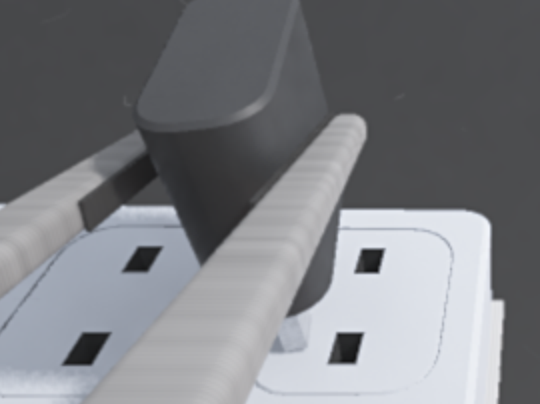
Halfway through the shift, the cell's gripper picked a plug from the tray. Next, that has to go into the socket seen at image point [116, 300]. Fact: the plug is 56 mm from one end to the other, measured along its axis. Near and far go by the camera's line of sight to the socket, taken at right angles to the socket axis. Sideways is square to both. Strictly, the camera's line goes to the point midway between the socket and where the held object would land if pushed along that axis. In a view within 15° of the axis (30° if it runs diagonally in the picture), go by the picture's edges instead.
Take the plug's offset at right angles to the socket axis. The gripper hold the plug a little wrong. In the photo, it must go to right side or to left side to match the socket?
Left side
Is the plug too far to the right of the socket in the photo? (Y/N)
Y
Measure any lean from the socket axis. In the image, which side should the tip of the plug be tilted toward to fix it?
Left
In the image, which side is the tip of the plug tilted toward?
Right
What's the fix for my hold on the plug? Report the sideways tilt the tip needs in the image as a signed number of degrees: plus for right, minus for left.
-6°
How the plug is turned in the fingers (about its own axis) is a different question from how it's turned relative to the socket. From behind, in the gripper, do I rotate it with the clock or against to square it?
with
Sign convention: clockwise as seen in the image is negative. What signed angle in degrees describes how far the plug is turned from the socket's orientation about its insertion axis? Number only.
7
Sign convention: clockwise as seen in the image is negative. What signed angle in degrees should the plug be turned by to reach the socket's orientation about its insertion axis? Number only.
-7
